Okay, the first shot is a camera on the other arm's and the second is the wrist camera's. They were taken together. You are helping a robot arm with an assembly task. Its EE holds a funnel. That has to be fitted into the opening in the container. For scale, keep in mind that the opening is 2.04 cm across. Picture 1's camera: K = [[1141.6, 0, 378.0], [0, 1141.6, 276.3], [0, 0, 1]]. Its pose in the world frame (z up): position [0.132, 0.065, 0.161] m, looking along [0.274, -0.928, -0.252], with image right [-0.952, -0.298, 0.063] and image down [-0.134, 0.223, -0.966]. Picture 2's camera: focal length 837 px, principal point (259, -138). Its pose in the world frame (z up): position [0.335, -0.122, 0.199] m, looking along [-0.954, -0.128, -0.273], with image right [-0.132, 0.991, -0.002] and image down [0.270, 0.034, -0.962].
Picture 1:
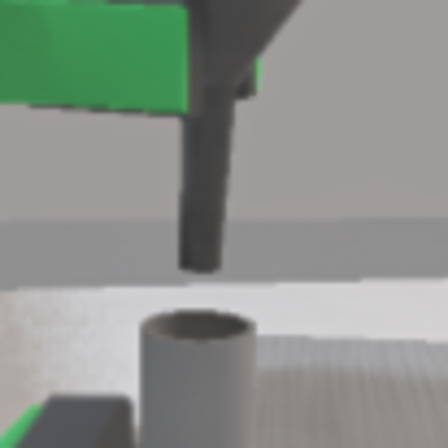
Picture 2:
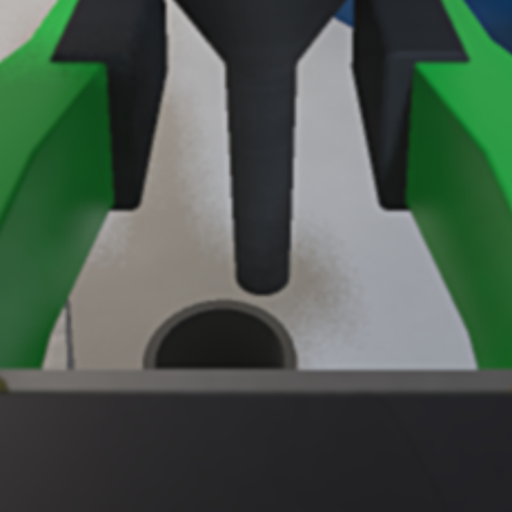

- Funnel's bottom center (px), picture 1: (199, 267)
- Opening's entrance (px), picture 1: (199, 325)
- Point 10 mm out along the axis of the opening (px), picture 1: (200, 278)
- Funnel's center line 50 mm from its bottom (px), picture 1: (214, 11)
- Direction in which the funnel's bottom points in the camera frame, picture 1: [-0.10, 0.96, 0.25]
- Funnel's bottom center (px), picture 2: (262, 275)
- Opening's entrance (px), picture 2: (219, 359)
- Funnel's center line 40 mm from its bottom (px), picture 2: (260, 36)
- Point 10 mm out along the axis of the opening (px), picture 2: (218, 307)
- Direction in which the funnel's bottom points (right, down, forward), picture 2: [0.01, 0.97, 0.24]
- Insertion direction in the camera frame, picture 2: [0.00, 0.96, 0.27]
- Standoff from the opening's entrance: 14 mm
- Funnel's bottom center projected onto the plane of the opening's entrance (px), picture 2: (262, 349)
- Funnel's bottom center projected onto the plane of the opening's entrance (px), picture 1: (197, 335)

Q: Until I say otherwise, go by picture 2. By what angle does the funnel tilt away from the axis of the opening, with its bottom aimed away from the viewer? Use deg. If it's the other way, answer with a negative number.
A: -2

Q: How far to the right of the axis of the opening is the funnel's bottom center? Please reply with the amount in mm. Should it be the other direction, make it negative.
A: +7

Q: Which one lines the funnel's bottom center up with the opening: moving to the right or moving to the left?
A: Left

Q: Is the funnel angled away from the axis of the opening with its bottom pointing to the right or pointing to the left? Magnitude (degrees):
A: 0°

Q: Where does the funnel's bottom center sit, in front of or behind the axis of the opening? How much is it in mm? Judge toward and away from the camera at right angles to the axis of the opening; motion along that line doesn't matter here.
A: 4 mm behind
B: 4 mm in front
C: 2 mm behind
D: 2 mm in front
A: C

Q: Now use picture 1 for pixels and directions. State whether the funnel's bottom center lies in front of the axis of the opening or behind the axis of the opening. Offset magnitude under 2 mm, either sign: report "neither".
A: In front

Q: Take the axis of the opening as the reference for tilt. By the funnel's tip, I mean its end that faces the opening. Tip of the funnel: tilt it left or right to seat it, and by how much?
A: Right by 2°

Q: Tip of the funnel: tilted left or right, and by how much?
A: Left by 2°
